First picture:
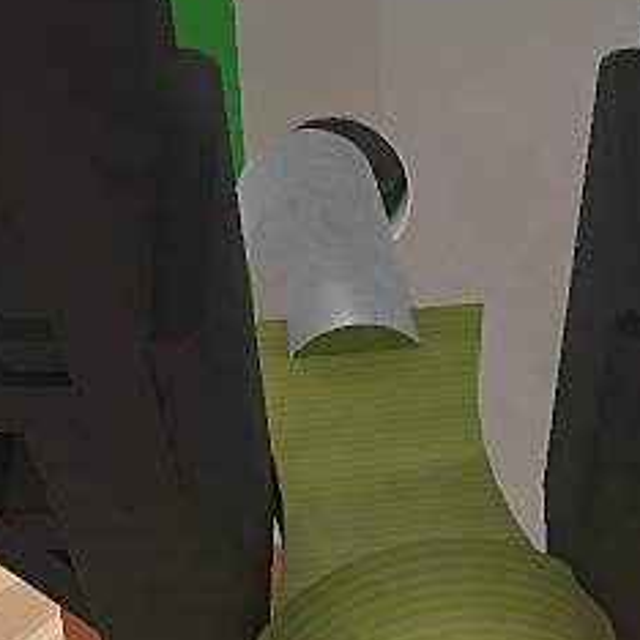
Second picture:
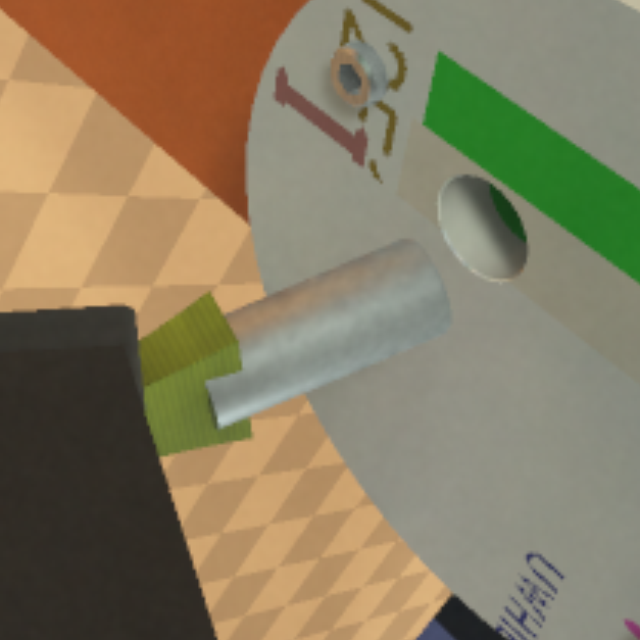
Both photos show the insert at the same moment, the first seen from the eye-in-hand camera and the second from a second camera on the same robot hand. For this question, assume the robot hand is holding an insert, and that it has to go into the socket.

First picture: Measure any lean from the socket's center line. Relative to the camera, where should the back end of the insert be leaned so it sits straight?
Toward the camera

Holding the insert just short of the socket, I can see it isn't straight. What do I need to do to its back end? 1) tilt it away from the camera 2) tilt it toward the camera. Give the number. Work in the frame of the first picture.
2

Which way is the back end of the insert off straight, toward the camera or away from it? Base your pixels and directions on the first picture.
Away from the camera, by 12.9°.

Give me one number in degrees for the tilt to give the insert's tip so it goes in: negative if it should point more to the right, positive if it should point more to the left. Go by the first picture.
-12.8°

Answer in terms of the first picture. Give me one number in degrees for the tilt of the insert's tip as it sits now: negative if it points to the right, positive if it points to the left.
+12.8°

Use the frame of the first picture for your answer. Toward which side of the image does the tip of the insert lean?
Left

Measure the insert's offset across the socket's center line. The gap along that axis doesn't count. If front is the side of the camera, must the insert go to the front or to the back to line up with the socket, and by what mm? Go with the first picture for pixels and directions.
To the back, 2.3 mm.

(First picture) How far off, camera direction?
2.3 mm too close to the camera.

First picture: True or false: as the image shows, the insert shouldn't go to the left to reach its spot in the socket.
True

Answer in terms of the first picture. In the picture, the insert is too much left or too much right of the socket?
Too much left
